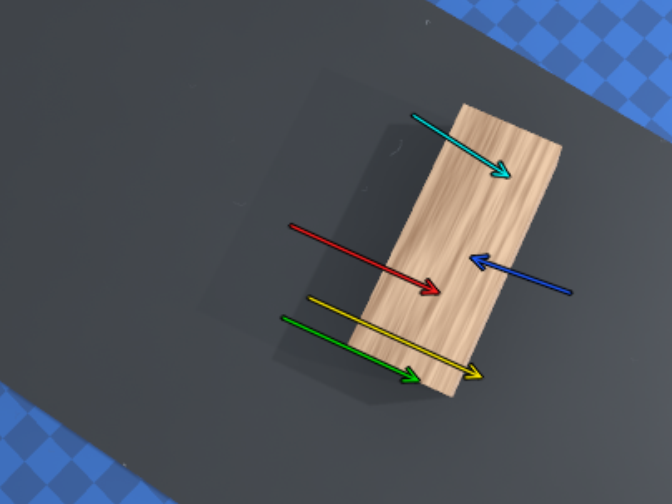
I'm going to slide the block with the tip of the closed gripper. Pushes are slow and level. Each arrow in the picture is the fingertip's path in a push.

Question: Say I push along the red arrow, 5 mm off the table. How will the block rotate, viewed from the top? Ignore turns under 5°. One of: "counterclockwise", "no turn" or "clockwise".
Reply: counterclockwise

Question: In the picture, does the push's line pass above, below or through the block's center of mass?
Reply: Below it

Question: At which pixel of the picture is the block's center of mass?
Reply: (458, 251)

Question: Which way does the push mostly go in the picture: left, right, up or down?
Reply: right

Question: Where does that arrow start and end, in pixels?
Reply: From (291, 225) to (437, 292)
